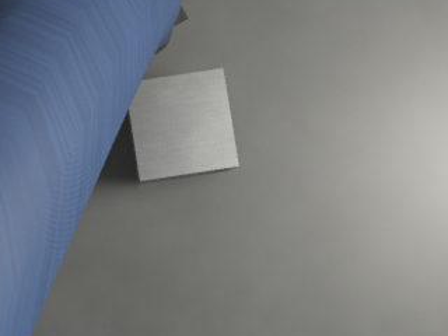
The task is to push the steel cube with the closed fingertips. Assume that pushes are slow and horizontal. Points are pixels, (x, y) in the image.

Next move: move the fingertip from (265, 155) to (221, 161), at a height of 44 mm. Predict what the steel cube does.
It slides, and turns clockwise by about 15° (seen from above).
